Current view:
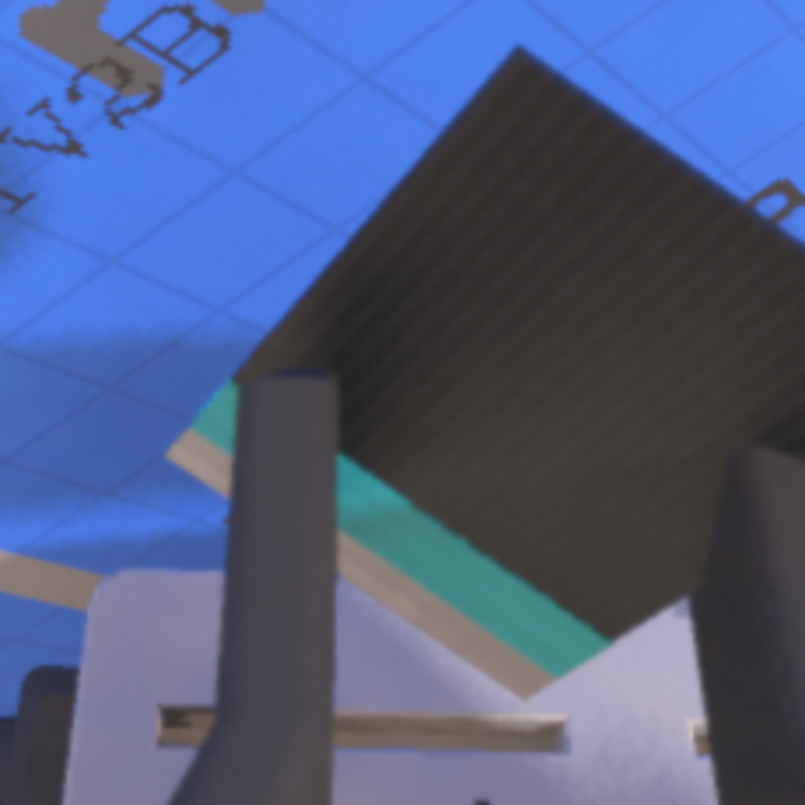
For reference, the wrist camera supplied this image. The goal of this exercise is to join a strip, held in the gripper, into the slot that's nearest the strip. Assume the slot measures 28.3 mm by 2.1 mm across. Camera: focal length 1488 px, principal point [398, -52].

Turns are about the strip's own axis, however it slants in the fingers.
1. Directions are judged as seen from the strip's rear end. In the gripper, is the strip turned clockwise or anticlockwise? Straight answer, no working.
clockwise

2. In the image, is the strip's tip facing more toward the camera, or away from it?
away
